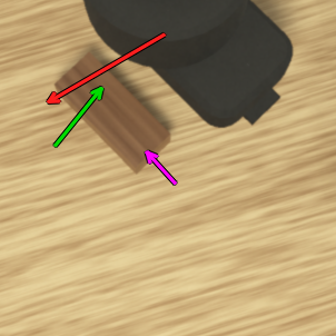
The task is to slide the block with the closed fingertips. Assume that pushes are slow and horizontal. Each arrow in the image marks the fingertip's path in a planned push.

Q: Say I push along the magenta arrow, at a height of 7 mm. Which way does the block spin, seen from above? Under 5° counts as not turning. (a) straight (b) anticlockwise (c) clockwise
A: a
